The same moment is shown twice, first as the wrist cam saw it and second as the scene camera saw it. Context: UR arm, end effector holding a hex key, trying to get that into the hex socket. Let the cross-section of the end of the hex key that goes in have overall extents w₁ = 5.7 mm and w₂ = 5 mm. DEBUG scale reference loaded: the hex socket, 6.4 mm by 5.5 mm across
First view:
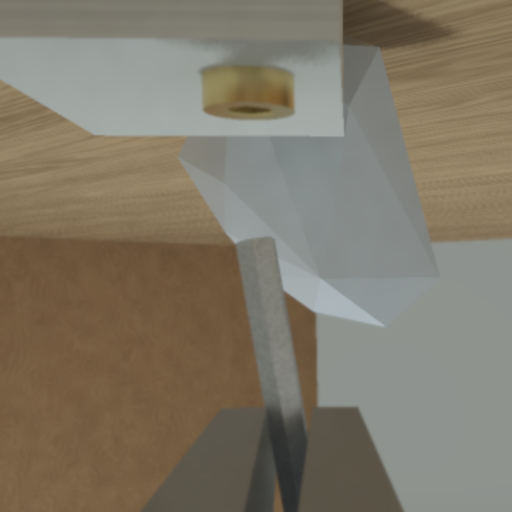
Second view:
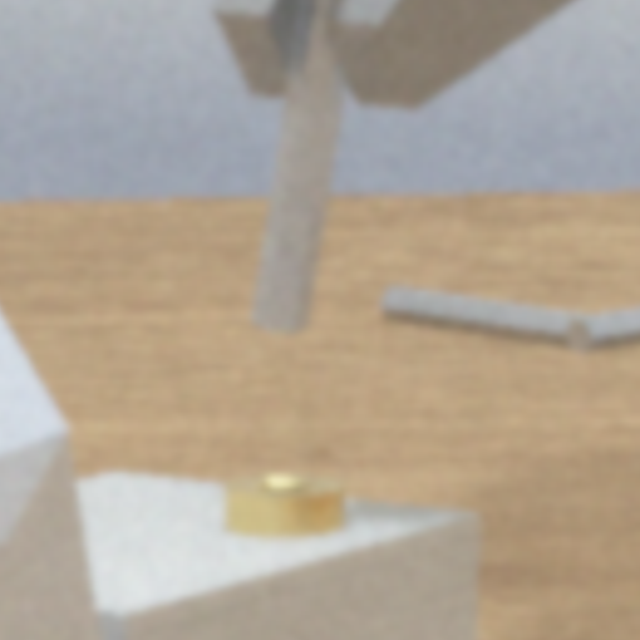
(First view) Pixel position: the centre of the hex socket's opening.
[249, 111]
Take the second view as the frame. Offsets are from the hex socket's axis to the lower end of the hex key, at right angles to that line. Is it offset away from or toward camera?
Toward
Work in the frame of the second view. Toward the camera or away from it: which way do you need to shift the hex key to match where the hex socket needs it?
Away
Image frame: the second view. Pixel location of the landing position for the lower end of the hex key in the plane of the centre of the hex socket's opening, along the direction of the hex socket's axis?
[275, 488]
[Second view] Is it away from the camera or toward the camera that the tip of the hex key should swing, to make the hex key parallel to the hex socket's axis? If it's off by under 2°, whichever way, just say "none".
toward
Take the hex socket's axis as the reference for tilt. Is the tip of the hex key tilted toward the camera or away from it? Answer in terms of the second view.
away
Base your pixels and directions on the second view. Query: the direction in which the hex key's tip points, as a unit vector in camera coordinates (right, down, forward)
[-0.18, 0.98, 0.12]
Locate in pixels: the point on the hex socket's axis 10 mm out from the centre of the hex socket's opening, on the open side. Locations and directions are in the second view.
[286, 387]
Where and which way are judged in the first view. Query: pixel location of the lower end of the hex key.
[255, 239]
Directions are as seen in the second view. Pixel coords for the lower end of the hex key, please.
[279, 327]
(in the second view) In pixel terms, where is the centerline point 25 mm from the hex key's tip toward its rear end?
[317, 86]
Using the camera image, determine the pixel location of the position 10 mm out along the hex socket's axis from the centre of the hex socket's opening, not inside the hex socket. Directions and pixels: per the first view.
[251, 189]
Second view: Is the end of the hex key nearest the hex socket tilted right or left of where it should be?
left
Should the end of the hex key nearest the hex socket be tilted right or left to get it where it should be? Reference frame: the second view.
right
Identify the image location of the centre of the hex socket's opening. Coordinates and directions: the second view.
[284, 485]
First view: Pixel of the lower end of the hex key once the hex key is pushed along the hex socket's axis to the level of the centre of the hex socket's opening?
[251, 114]
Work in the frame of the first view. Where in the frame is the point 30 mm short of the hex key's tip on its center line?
[292, 452]
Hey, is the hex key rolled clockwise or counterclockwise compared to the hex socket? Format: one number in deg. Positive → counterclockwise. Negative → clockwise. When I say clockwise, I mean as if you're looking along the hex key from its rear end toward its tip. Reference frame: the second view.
+3
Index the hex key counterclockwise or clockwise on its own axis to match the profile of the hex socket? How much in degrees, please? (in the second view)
clockwise, 3°
